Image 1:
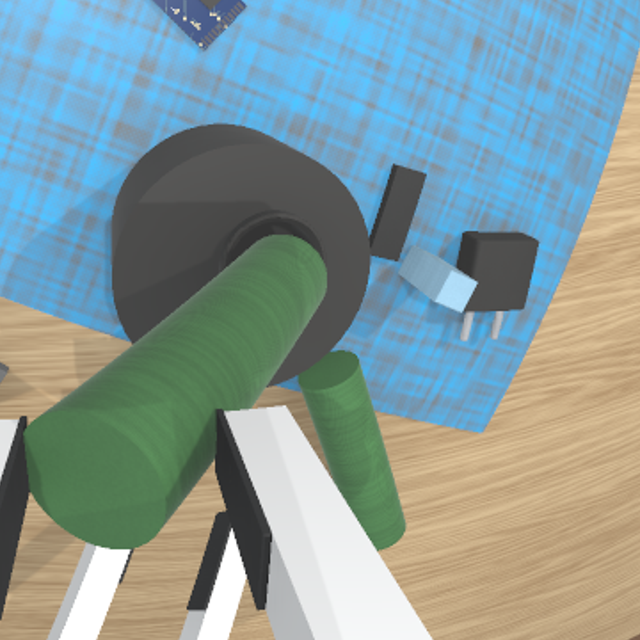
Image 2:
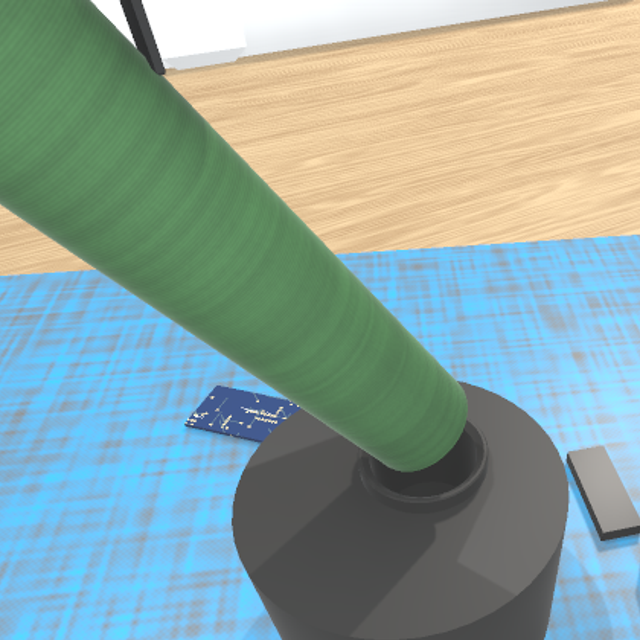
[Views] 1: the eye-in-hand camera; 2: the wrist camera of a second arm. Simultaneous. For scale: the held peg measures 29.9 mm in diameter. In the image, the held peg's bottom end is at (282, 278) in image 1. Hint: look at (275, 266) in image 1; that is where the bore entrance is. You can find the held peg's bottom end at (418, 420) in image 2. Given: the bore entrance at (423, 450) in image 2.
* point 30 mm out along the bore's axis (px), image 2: (415, 369)
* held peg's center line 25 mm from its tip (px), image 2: (364, 375)
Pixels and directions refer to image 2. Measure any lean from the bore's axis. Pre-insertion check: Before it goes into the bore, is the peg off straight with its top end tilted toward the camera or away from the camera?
Its top end is tilted 12° toward the camera.
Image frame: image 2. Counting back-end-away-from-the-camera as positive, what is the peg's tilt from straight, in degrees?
-12 degrees
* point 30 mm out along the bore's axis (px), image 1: (299, 298)
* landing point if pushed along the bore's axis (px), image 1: (273, 266)
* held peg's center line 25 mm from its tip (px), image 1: (259, 305)
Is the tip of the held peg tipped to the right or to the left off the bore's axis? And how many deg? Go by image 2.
28 deg right
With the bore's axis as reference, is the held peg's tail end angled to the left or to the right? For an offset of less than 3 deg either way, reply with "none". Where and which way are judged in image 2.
left
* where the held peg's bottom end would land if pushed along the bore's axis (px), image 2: (421, 450)
